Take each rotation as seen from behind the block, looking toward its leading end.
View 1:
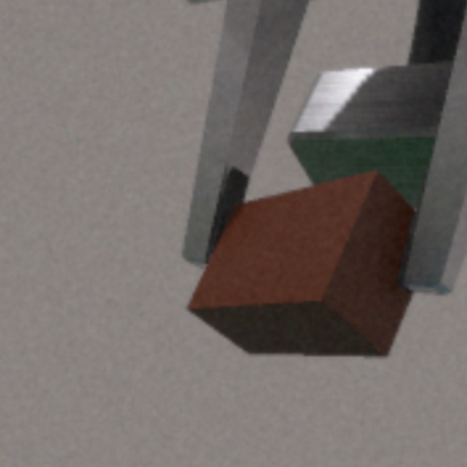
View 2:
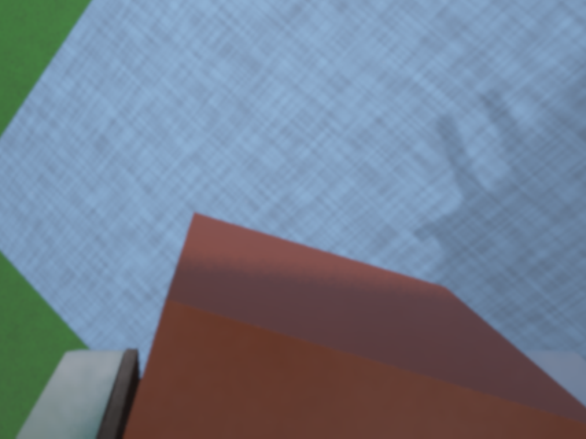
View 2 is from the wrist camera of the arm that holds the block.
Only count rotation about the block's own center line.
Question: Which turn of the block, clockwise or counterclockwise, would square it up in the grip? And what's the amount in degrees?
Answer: 17° counterclockwise

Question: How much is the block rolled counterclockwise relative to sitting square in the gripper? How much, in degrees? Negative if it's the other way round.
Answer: -17
